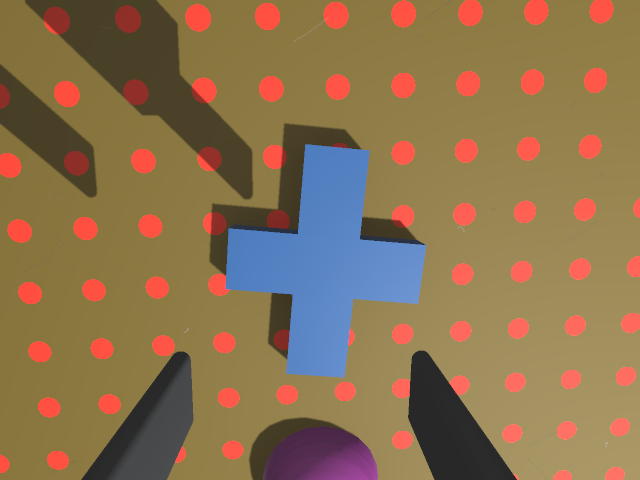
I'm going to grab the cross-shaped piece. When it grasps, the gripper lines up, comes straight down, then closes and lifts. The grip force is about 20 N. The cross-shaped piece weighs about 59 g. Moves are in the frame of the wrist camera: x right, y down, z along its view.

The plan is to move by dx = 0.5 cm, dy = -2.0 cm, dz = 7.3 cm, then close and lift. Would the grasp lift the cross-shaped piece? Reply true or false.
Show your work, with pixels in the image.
Open fingertips: [255, 285] and [382, 285]
Their height above the table: 0.6 cm
Way in: a finger hits the cross-shaped piece at [247, 268].
Answer: false

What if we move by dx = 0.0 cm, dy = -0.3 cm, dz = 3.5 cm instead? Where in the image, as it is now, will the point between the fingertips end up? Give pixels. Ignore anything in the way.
[307, 342]

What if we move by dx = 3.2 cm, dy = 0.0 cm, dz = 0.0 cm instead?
[414, 386]

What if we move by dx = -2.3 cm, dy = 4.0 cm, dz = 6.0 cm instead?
[256, 425]

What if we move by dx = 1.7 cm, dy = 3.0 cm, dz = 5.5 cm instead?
[348, 408]

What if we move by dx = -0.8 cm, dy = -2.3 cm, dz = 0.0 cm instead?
[275, 306]

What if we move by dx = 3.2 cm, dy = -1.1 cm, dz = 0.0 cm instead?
[413, 348]

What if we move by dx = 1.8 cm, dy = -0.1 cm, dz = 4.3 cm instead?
[351, 341]
